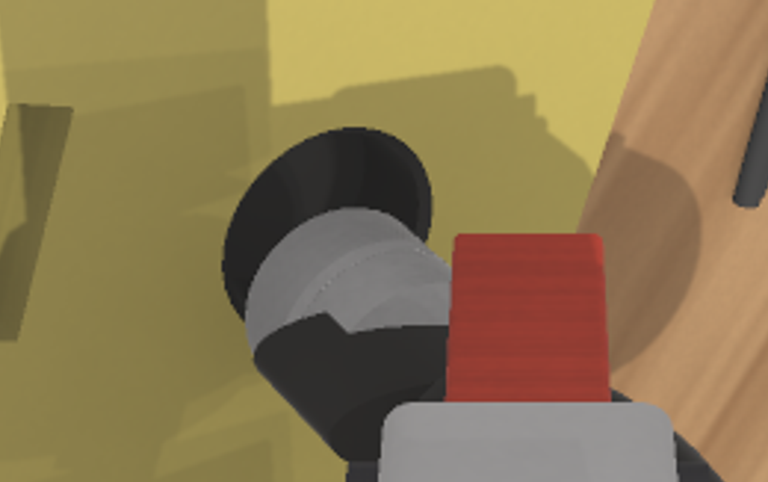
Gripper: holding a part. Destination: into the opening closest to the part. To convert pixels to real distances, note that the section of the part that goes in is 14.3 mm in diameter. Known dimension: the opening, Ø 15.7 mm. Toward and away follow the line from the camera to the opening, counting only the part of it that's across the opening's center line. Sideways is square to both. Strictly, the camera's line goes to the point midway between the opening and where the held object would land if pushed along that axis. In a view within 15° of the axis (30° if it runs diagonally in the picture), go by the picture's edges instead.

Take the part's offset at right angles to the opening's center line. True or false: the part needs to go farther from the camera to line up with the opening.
False

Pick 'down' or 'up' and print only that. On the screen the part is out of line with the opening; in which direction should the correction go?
up

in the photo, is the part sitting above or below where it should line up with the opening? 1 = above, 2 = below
2

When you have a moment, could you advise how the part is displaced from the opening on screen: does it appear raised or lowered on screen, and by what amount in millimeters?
Lowered, 2.9 mm
